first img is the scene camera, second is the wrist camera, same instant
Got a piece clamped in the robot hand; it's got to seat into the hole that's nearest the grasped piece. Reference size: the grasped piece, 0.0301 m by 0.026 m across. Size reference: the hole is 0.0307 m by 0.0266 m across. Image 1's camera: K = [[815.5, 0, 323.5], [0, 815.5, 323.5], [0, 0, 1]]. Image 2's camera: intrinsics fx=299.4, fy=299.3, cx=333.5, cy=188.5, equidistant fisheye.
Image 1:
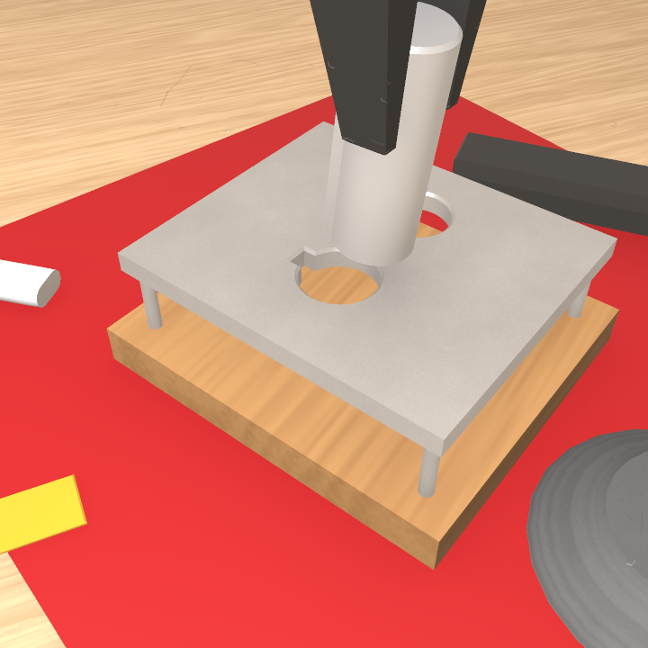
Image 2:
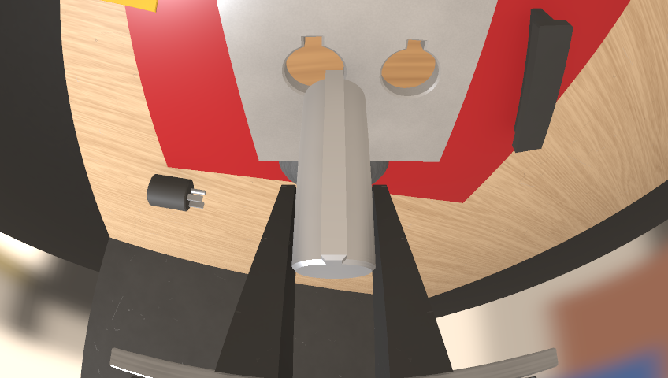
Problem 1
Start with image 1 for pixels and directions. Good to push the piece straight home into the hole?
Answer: Not yet. Swing the piece's tail end 5° left and 4° to the far side, pivoting on its tip. Move the piece 10.1 mm left and 3.8 mm to the near side. Then slide it straight in.
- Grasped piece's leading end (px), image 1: [372, 240]
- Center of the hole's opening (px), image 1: [339, 274]
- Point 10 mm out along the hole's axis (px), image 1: [339, 249]
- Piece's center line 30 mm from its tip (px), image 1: [386, 161]
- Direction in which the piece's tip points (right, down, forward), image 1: [-0.09, 0.67, 0.73]
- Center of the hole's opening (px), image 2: [314, 72]
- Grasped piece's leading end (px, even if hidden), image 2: [334, 98]
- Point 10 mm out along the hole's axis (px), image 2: [313, 85]
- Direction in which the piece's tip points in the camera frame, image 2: [0.00, -0.89, 0.46]
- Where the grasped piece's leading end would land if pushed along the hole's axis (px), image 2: [334, 83]
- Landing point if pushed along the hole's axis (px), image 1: [371, 268]
